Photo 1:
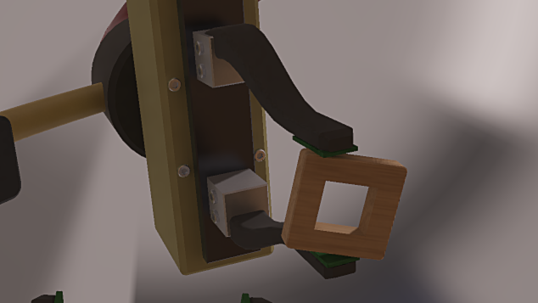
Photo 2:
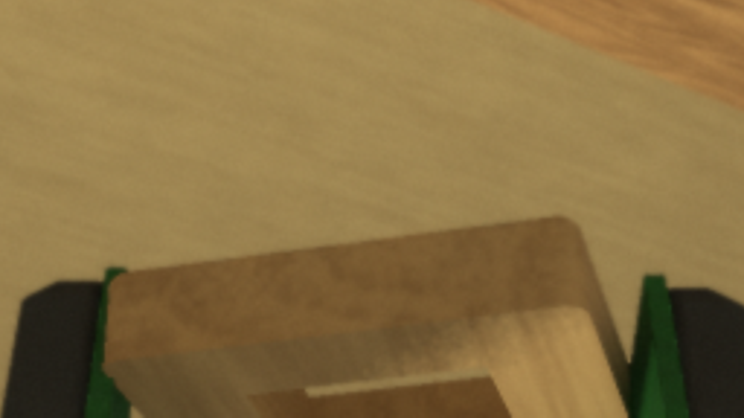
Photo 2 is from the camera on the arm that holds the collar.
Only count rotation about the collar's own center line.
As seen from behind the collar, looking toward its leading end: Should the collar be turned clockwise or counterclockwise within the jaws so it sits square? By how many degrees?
15° clockwise
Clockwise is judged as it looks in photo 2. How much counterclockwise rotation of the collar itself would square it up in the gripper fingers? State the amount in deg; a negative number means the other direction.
-15
